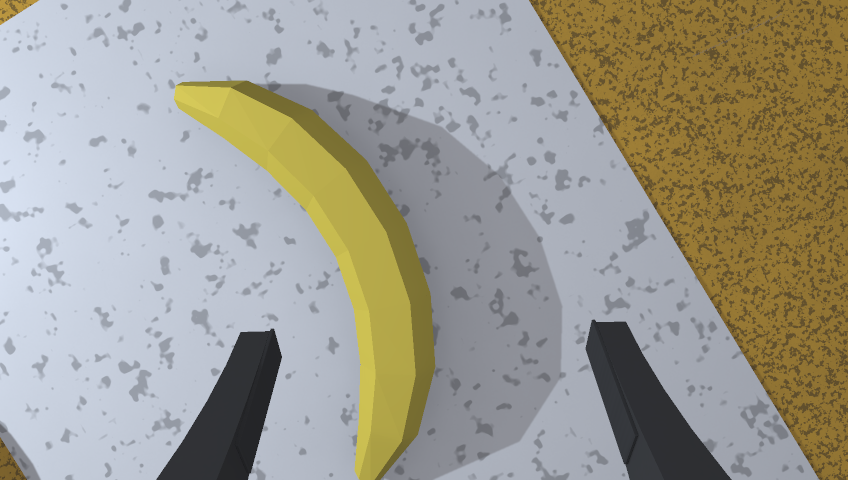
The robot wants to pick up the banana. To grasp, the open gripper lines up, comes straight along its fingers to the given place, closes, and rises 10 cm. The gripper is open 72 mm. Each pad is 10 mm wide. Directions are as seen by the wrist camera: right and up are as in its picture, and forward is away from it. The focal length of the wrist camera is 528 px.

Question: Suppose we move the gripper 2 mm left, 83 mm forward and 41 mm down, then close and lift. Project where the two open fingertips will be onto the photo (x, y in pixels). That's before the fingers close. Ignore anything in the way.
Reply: [330, 406] and [515, 402]

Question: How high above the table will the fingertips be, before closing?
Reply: 10 mm

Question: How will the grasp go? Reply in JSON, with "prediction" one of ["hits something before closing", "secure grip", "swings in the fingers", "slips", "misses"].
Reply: {"prediction": "secure grip"}

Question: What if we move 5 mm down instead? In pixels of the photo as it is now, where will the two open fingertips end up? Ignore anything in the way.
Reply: [278, 362] and [588, 354]

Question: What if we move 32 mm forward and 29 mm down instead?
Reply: [308, 418] and [554, 412]

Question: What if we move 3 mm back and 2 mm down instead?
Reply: [274, 353] and [592, 345]

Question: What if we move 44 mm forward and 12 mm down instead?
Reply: [316, 354] and [544, 348]

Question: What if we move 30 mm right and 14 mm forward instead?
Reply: [407, 332] and [687, 324]

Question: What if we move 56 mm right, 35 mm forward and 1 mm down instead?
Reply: [497, 324] and [740, 317]
